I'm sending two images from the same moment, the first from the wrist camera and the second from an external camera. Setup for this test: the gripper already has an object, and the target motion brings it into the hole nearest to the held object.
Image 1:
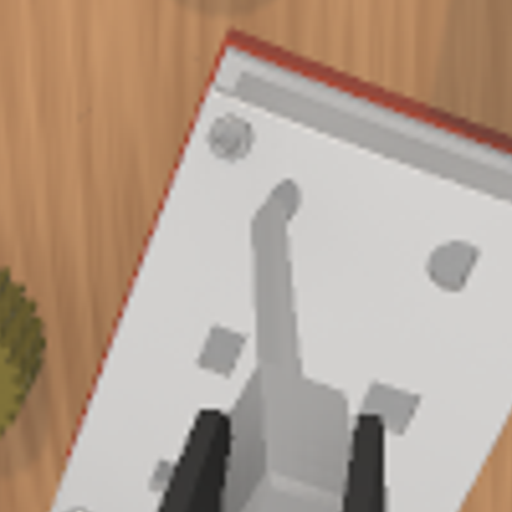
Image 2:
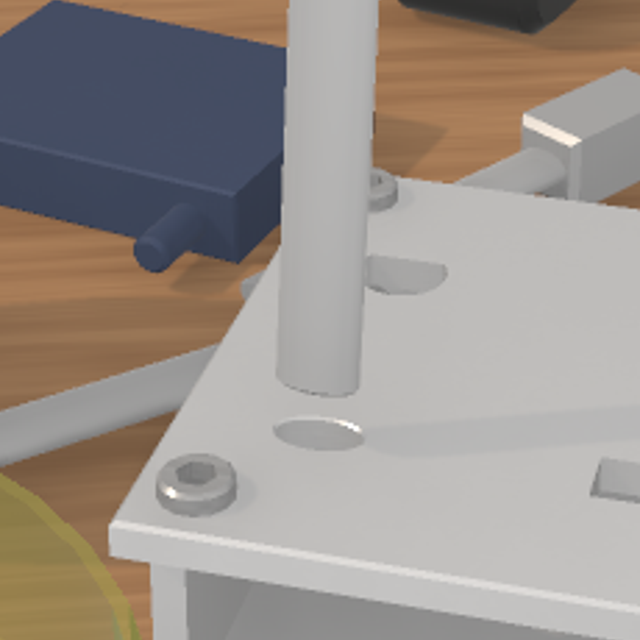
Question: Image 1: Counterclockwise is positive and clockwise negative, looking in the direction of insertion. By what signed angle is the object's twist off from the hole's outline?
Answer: -5.8°
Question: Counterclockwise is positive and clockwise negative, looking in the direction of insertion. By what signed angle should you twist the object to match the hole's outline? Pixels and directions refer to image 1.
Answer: +5.8°
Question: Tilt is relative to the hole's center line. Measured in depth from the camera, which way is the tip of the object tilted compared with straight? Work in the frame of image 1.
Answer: Toward the camera
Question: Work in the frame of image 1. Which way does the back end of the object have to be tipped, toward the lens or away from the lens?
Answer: Toward the lens
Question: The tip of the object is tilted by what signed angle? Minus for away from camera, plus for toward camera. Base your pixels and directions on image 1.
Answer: +1.6°
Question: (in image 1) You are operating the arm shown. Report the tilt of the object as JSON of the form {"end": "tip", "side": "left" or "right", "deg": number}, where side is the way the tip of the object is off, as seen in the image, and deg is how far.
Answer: {"end": "tip", "side": "left", "deg": 6.6}
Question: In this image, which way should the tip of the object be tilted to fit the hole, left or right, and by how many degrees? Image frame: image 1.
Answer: Right, 6.6 degrees
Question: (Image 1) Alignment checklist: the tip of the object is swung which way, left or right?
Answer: left
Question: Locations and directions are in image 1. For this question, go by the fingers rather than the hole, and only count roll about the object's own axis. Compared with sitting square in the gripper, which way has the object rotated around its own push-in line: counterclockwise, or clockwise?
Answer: It has rotated clockwise, by 29.6 degrees.
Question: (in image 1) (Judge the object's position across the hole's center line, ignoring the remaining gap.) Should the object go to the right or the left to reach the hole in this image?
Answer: The right
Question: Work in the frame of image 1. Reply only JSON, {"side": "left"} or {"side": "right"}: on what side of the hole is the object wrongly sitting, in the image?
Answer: {"side": "left"}
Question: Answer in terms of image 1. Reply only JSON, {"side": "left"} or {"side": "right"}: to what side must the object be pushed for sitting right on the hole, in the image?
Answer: {"side": "right"}
